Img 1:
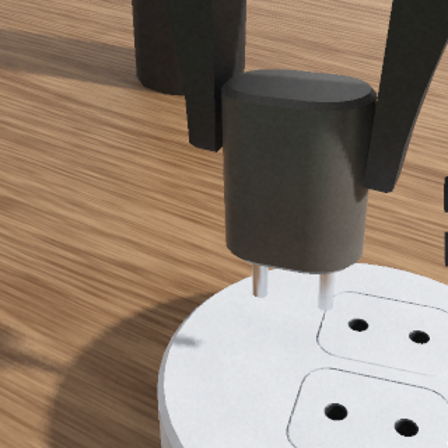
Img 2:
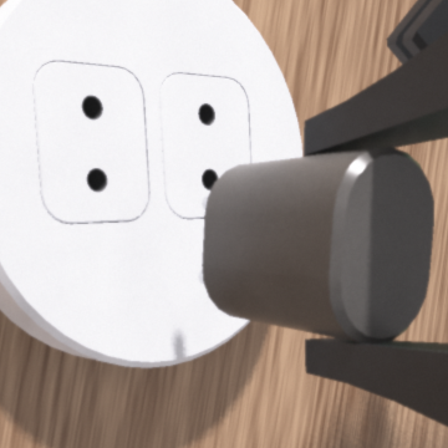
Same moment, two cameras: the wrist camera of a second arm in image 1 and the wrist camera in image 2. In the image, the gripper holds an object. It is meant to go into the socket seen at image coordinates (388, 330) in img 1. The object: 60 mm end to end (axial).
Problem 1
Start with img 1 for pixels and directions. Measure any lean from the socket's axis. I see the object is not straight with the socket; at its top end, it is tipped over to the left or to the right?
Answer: It is tipped to the left.
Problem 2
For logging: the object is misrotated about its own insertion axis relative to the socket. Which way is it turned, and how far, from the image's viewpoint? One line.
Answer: clockwise 5 degrees
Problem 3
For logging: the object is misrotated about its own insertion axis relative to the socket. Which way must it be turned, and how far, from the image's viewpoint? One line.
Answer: counterclockwise 5 degrees
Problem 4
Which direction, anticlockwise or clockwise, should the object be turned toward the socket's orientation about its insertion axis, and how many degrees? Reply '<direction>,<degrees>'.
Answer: anticlockwise,5
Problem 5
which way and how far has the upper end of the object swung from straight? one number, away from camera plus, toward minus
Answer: +4°
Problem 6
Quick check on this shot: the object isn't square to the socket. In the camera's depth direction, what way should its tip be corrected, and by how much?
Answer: Away from the camera, 4°
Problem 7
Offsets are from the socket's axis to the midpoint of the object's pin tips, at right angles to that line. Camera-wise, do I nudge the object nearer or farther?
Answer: farther
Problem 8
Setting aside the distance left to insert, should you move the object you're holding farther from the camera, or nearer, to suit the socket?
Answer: Farther
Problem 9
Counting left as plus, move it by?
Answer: -28.9 mm
